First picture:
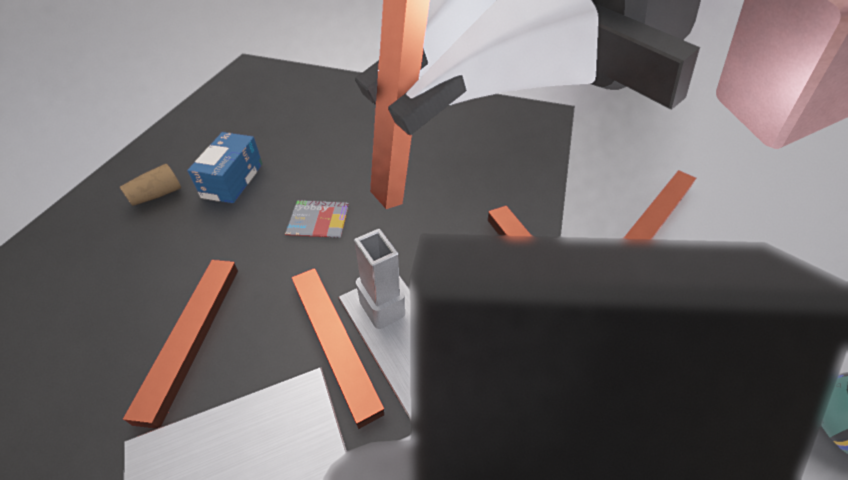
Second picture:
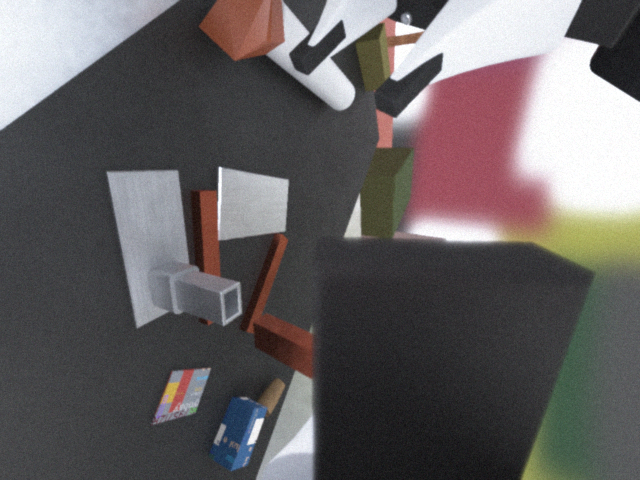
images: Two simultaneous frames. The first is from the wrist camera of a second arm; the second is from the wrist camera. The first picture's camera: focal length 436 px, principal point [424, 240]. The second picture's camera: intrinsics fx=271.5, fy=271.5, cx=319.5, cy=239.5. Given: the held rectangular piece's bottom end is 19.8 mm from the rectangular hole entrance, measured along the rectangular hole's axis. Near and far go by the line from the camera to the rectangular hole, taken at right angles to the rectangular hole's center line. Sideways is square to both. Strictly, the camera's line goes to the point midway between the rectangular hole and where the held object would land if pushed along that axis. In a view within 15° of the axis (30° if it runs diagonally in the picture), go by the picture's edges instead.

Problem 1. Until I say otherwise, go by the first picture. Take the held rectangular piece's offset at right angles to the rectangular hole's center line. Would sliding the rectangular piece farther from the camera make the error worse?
Yes
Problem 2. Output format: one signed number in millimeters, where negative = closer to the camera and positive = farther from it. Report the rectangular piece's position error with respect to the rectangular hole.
4.9
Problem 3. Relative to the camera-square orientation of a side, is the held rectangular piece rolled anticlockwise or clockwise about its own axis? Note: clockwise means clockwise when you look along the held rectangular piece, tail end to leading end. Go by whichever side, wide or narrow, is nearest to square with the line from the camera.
Anticlockwise
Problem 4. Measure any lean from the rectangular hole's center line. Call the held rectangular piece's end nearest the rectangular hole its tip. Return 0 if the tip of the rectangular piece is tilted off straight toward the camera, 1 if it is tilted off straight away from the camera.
0
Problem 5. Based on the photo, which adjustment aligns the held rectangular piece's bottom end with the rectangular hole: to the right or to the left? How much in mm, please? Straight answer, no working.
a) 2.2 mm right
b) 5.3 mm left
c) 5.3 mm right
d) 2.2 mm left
b
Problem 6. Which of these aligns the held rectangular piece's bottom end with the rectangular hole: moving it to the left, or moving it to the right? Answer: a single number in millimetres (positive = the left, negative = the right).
5.3
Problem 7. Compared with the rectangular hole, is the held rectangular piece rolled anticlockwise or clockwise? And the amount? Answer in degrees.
2° anticlockwise
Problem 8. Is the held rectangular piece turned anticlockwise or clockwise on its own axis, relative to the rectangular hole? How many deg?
2° anticlockwise
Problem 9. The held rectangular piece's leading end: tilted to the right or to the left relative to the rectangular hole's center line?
Left
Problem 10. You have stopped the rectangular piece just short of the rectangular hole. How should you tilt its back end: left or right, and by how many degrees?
Left, 8°
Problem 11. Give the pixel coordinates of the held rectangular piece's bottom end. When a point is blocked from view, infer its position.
[386, 197]
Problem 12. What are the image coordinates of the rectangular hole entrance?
[375, 245]
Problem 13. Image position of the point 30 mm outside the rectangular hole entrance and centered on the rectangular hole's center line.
[369, 185]
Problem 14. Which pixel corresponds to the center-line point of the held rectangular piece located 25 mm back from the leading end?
[392, 135]
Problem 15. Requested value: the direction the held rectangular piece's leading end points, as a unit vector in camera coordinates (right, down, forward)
[-0.14, 0.72, 0.68]
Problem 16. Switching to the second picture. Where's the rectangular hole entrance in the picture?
[232, 303]
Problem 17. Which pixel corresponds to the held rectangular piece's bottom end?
[260, 330]
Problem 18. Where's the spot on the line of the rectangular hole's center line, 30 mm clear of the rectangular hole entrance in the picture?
[294, 322]
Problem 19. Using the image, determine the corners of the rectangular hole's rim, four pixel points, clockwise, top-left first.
[224, 294], [238, 287], [239, 311], [226, 320]
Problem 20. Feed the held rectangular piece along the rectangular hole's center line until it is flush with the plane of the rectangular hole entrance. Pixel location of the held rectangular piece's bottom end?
[220, 316]
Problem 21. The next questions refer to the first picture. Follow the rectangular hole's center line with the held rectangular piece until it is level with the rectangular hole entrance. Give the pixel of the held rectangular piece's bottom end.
[388, 235]
